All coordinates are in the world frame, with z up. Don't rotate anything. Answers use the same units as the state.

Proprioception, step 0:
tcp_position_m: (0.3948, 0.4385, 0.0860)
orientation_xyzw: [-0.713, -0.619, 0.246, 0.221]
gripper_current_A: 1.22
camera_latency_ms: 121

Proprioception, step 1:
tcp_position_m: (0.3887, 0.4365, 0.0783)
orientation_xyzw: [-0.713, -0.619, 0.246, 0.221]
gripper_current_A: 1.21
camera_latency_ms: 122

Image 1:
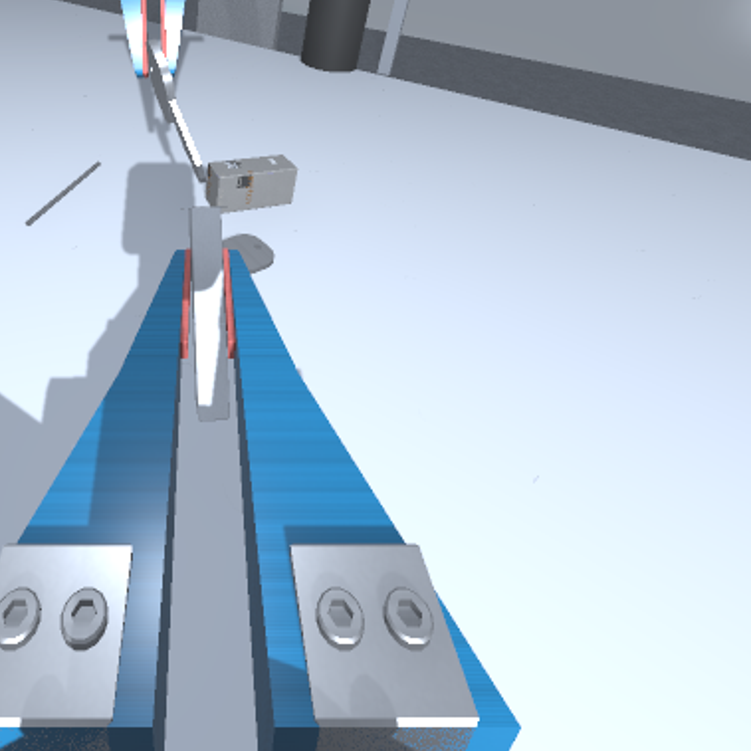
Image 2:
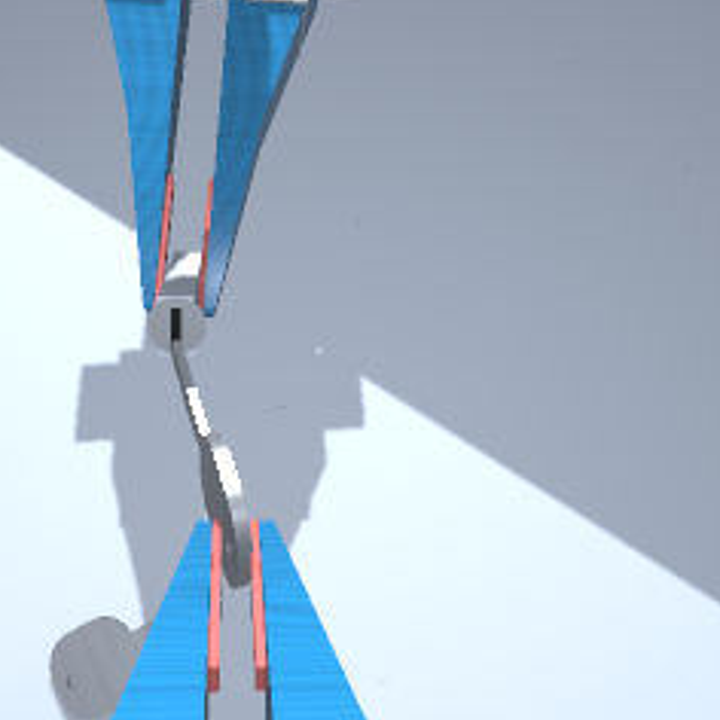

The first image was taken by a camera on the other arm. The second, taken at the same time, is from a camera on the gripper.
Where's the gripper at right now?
(0.3887, 0.4365, 0.0783)
